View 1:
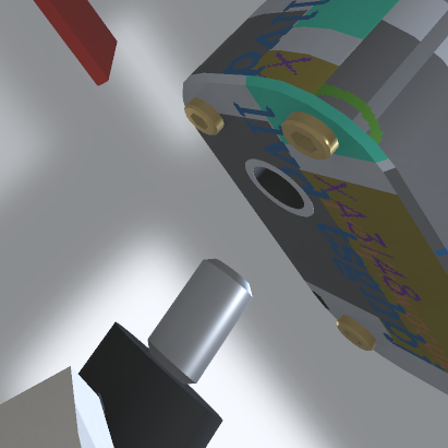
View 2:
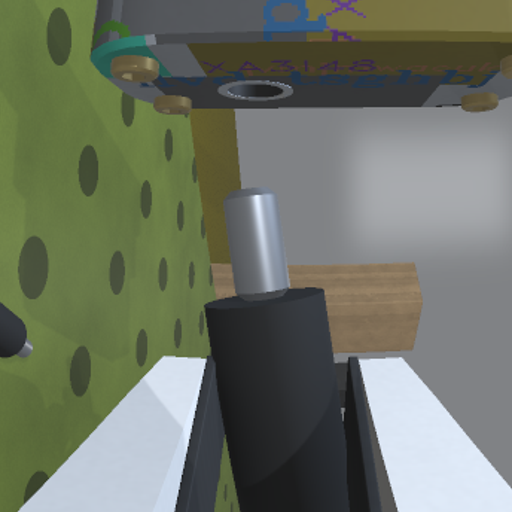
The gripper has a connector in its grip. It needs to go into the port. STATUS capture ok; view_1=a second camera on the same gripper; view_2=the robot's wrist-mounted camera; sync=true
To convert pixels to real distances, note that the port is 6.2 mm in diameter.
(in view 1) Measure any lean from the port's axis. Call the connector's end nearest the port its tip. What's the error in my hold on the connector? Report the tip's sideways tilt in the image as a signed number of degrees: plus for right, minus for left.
-6°
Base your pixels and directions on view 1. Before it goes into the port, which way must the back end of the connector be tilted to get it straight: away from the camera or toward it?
The back end must be tilted 6° toward the camera.
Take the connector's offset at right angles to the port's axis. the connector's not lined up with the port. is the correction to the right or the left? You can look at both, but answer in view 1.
to the left
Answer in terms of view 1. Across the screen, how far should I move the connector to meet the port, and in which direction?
1.9 mm to the left
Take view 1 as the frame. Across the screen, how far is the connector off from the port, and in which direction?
1.9 mm to the right
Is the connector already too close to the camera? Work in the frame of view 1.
Yes
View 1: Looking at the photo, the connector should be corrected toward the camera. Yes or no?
No
